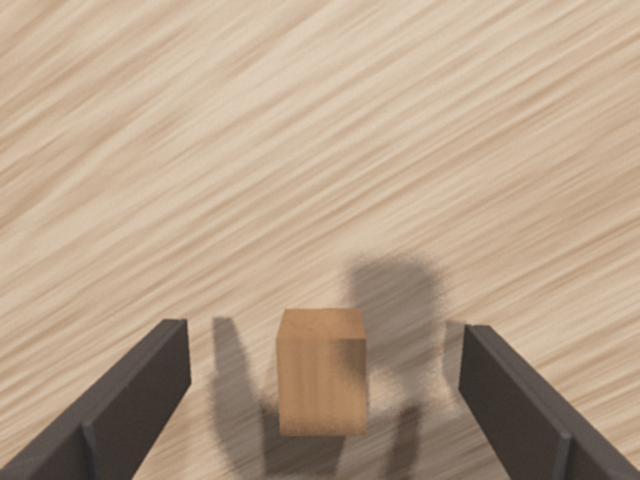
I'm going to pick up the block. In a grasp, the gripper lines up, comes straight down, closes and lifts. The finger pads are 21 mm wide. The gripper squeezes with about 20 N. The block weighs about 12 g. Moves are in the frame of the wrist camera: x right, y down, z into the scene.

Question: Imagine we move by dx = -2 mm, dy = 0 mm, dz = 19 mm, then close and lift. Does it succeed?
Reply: Yes
